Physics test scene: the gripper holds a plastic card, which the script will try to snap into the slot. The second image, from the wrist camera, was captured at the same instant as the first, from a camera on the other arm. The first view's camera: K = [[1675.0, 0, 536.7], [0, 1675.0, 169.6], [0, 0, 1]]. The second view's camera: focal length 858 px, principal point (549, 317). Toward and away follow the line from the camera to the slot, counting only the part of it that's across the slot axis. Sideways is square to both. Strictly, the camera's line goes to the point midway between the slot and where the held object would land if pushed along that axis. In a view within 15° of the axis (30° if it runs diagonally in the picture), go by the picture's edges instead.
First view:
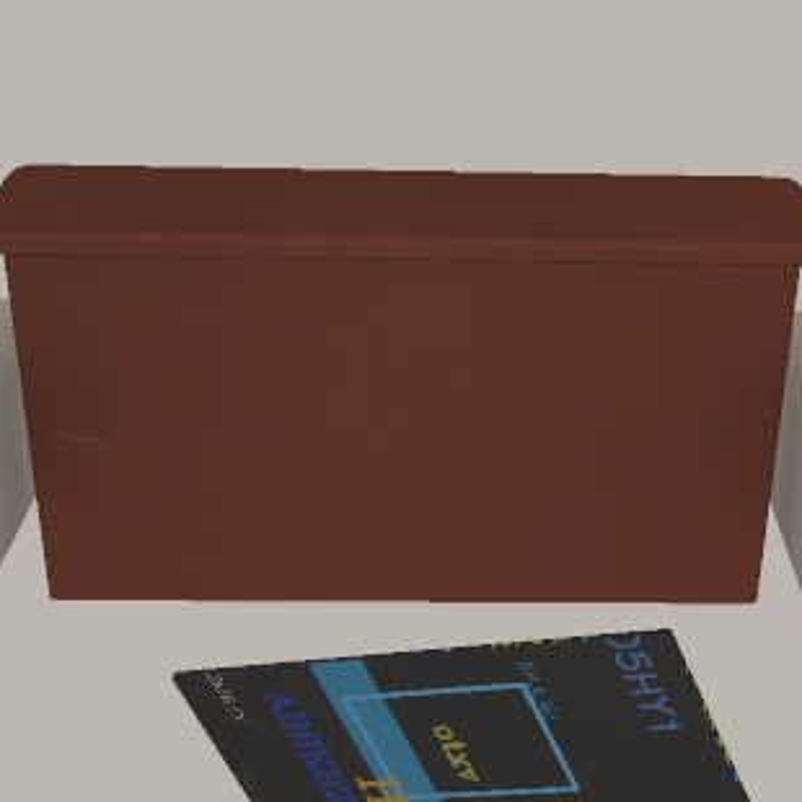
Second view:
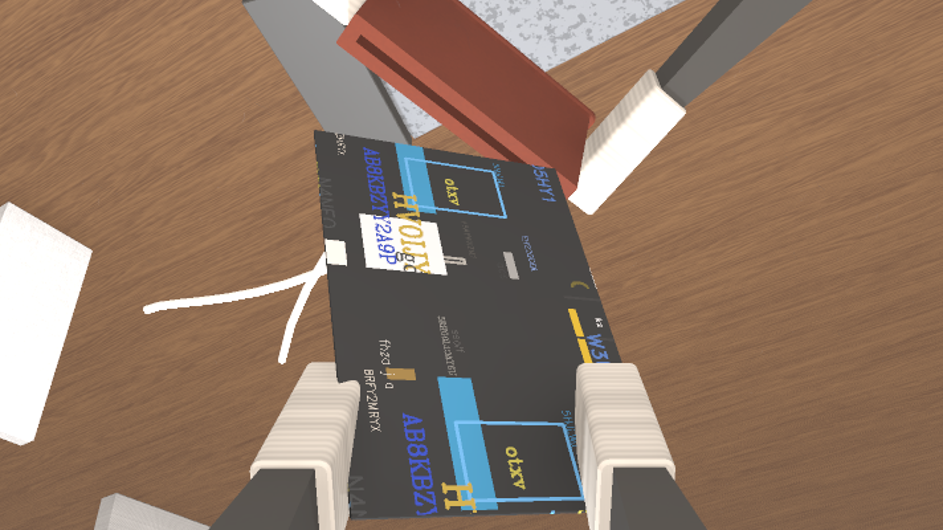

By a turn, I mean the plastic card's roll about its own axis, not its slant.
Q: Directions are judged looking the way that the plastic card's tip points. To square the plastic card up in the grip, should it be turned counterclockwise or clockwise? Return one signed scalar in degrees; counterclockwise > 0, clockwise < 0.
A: 20
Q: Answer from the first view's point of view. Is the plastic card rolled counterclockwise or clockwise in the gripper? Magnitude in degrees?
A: 20° counterclockwise
